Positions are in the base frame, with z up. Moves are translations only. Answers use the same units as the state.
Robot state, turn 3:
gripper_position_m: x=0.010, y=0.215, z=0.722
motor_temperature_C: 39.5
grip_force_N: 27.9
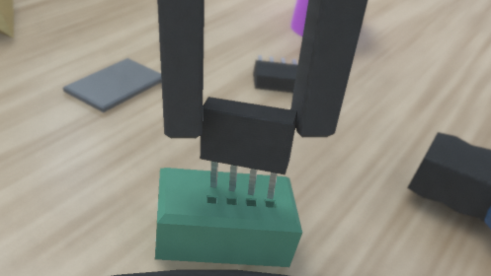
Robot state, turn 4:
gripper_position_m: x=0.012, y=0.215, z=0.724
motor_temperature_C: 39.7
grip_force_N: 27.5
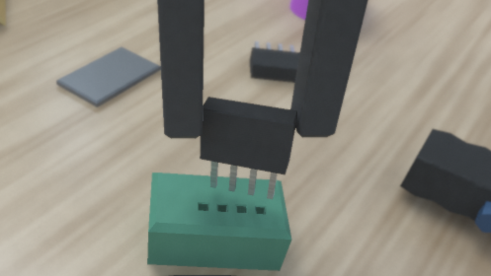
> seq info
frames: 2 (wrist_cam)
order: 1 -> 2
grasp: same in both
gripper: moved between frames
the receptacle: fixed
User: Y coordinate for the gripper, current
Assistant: 0.215 m
